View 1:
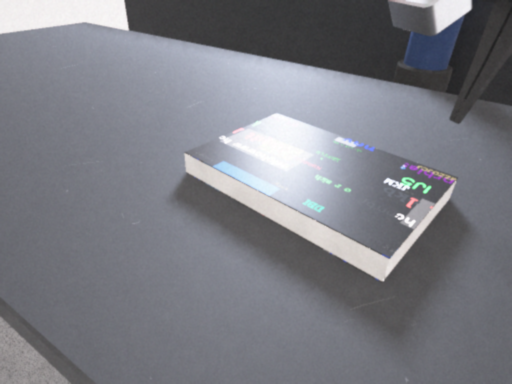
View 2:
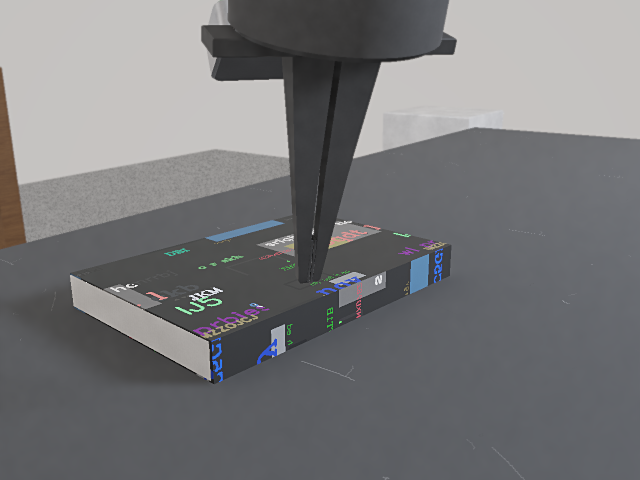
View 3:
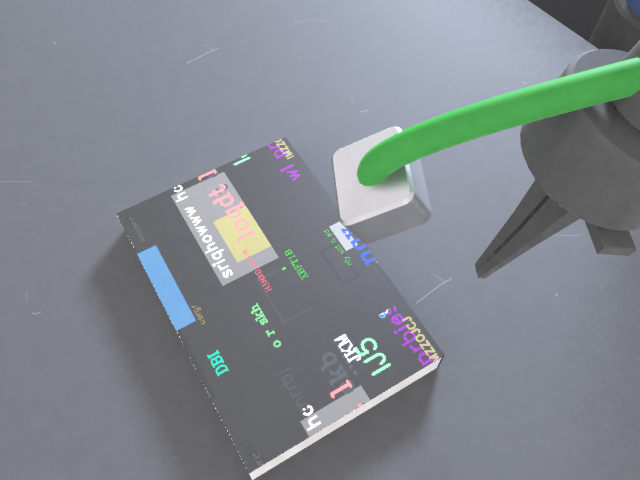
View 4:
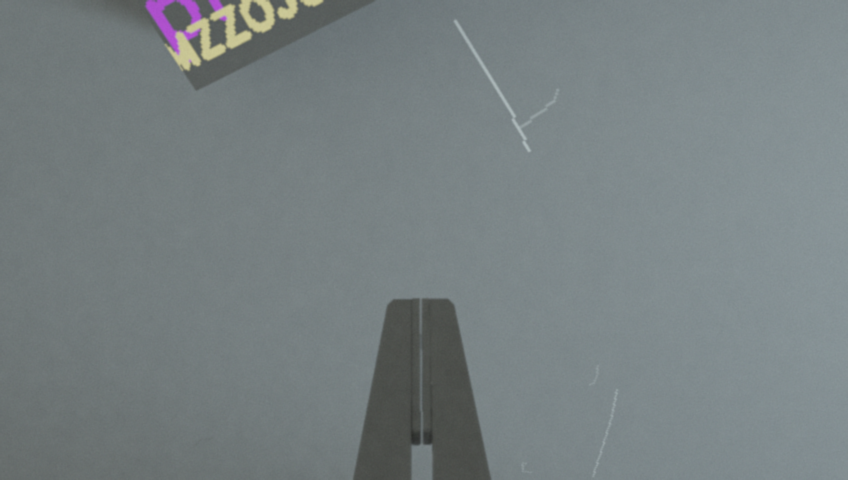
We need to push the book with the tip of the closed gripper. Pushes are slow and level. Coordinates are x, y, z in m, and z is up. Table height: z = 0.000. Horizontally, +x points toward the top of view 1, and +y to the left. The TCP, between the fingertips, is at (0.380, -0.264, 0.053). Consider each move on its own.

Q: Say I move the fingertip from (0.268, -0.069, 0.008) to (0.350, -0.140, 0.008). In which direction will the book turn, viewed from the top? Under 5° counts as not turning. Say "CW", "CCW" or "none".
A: none

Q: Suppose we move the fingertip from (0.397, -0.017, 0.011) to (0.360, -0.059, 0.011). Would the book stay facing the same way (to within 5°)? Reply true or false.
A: false

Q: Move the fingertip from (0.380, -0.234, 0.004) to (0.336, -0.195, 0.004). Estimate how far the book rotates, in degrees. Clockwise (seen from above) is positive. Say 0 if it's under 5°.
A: 17

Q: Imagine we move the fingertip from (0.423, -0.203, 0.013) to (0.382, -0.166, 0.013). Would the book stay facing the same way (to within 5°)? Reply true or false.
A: true

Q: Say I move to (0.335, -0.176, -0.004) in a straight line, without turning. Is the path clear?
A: No.

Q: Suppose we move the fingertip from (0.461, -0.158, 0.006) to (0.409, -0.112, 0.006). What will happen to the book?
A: It slides, and turns counterclockwise by about 15° (seen from above).
